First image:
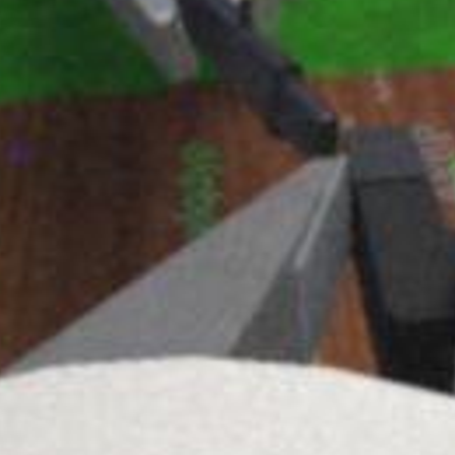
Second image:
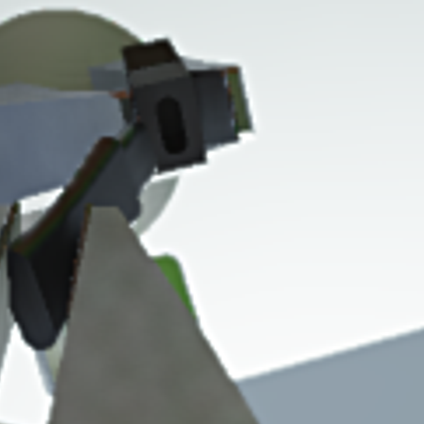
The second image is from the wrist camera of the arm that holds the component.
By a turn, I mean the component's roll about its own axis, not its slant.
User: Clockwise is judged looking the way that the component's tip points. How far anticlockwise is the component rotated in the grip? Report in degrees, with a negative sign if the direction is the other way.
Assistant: 18
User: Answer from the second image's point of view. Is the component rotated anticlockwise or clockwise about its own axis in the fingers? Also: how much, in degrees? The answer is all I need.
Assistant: anticlockwise, 18°
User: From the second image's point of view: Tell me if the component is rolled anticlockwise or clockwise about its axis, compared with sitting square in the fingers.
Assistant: anticlockwise
